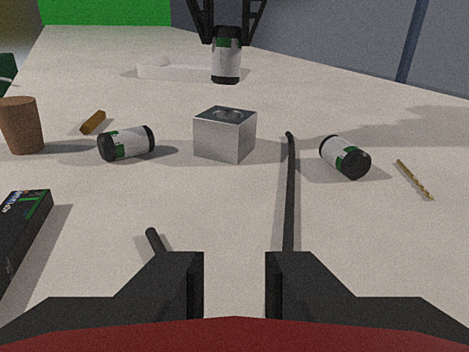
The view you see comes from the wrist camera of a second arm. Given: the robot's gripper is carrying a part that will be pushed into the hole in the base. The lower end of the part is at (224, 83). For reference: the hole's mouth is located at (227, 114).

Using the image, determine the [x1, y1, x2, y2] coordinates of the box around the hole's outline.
[213, 110, 242, 118]
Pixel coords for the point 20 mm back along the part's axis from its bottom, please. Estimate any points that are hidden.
(226, 53)
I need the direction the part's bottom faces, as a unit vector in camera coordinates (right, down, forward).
[-0.07, 0.92, 0.38]
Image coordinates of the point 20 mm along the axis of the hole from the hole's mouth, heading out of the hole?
(228, 87)
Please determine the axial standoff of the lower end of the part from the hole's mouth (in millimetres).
22.0 mm
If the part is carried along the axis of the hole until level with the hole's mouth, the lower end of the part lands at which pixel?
(224, 113)
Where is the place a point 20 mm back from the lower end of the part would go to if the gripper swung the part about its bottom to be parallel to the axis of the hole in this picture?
(225, 53)
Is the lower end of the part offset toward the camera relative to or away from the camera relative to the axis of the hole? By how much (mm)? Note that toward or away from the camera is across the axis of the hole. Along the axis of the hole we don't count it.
Can't tell exactly from this view: probably between 6.0 mm toward and 5.0 mm away. I'd look again from closer, or from another side.
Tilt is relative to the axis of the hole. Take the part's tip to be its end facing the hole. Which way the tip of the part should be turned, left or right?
It should be turned to the right.
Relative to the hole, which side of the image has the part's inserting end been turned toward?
Left
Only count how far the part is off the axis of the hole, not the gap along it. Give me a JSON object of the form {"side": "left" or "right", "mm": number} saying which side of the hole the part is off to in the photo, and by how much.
{"side": "left", "mm": 2.6}
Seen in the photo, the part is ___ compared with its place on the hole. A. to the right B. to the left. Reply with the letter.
B
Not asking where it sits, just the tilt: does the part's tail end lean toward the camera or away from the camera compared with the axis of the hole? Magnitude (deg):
away, 6°
